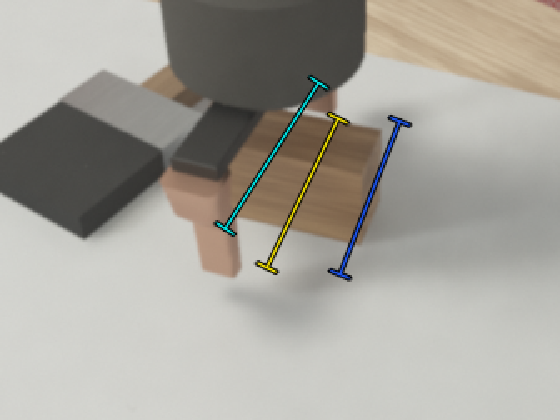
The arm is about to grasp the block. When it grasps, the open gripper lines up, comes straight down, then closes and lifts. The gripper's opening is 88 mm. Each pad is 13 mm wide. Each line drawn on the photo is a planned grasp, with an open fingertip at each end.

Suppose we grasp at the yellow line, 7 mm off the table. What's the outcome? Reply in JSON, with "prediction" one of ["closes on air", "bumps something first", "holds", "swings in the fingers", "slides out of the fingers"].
{"prediction": "holds"}
